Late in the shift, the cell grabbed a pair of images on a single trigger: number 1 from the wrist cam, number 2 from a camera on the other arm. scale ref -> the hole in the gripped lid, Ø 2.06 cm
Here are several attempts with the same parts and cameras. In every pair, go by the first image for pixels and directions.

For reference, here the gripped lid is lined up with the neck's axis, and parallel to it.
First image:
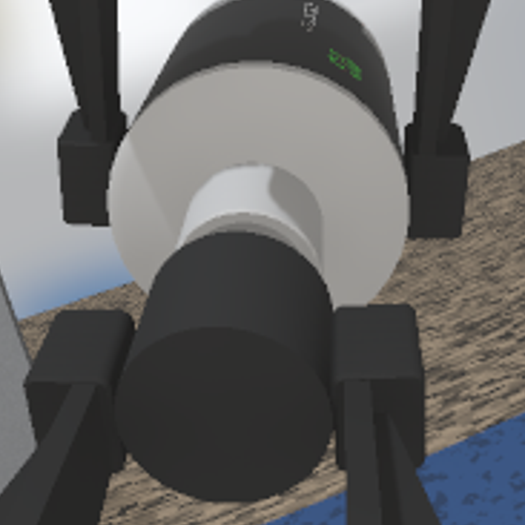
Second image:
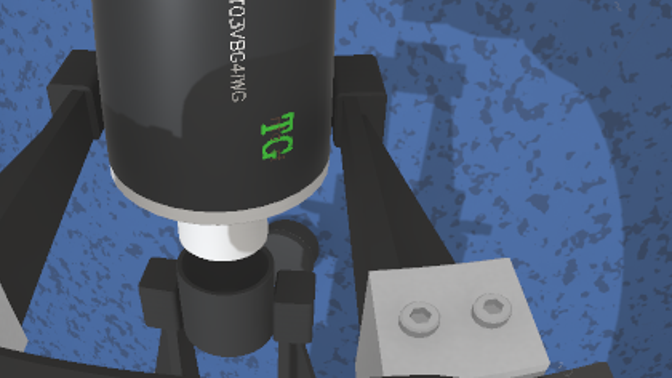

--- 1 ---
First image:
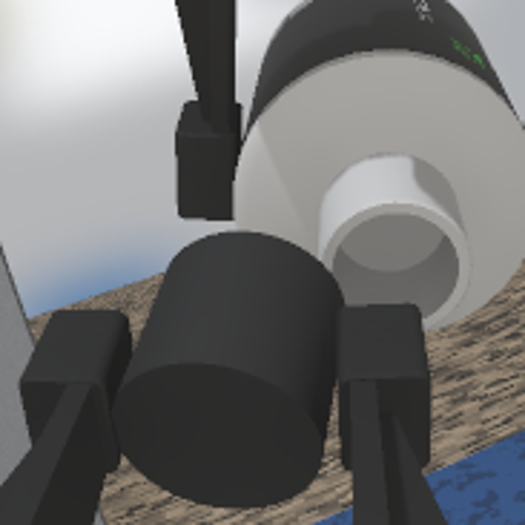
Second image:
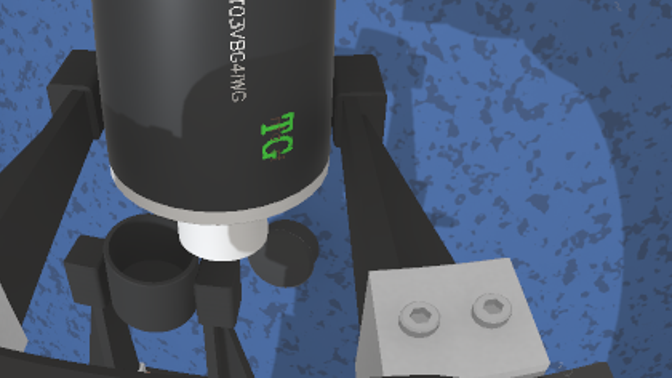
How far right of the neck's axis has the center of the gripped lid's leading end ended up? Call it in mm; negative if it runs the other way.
-17.9
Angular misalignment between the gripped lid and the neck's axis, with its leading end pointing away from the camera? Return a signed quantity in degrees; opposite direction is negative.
-11
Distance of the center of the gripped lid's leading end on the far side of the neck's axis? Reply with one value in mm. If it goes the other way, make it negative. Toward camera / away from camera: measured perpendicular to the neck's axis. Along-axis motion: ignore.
1.2
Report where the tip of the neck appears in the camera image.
[395, 271]
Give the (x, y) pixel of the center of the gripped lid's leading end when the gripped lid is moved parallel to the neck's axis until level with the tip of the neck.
[257, 276]
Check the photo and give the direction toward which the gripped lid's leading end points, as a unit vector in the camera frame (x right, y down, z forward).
[0.11, -0.46, 0.88]
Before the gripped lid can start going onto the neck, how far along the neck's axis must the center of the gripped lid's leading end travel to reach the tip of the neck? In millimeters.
7.6 mm
